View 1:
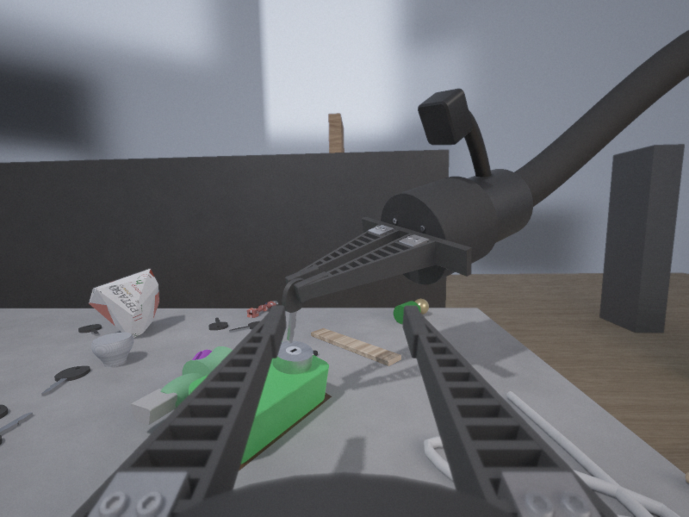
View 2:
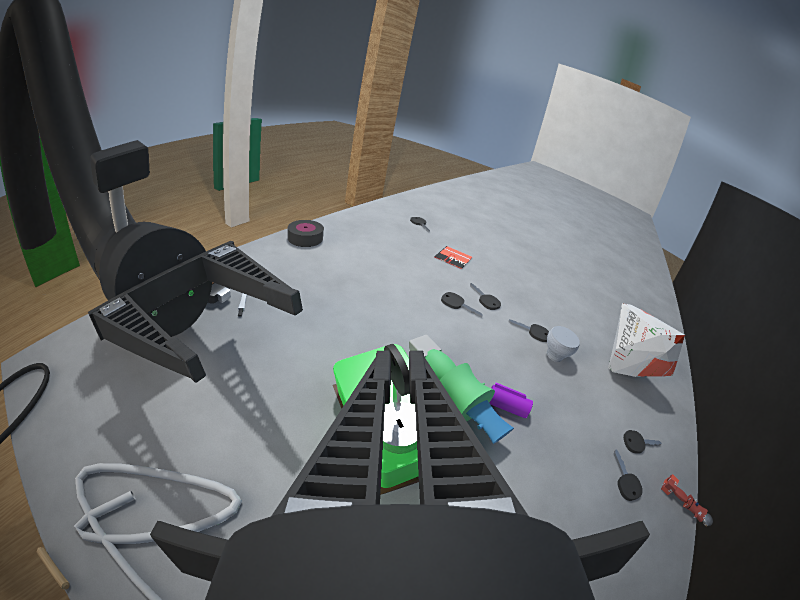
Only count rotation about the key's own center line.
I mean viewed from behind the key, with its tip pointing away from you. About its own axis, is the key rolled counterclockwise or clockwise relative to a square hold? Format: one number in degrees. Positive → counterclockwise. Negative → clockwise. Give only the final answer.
25
